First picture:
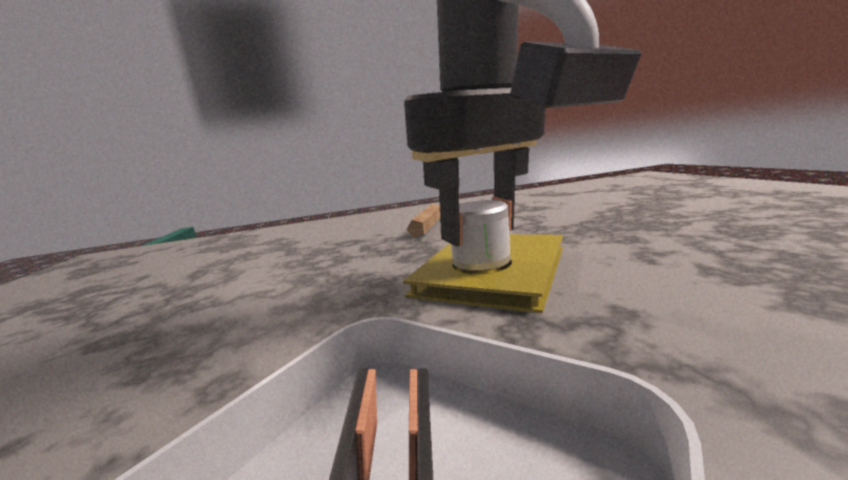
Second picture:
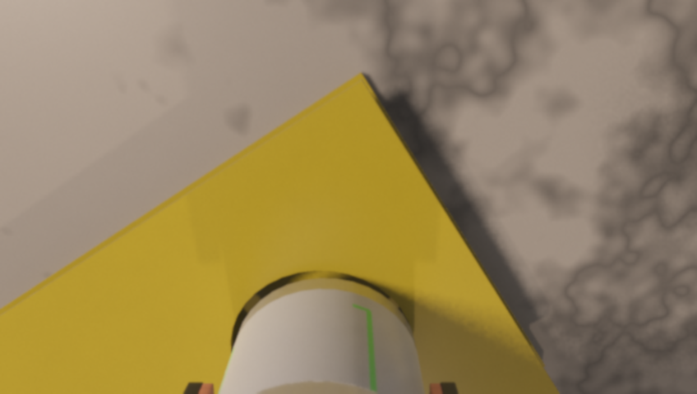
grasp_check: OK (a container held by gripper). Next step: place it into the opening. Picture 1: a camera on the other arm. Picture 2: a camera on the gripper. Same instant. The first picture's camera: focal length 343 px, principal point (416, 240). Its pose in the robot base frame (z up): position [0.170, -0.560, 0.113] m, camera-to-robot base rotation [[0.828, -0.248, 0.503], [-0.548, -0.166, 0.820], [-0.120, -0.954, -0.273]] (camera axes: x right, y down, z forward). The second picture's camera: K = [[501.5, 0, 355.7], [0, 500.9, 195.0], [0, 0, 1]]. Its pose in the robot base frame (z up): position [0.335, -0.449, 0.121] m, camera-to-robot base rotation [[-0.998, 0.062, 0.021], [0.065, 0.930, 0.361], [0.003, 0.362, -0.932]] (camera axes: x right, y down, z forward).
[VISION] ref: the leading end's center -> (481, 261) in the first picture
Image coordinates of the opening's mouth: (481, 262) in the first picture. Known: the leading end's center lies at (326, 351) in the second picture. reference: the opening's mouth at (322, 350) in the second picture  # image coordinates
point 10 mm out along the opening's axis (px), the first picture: (480, 251)
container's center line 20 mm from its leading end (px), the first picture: (479, 237)
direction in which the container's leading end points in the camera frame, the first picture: [0.13, 0.95, 0.28]
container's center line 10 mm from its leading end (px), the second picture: (324, 378)
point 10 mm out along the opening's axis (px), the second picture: (319, 377)
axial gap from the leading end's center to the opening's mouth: 1.7 mm
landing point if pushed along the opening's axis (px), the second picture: (326, 346)
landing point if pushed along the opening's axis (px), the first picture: (481, 263)

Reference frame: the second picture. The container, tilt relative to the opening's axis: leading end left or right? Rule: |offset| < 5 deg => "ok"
ok

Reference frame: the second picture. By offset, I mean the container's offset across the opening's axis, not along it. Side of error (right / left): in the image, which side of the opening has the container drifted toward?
Right

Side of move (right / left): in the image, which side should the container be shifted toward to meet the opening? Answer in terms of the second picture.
Left

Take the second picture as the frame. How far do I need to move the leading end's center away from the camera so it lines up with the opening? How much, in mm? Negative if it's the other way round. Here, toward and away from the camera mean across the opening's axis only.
1.3
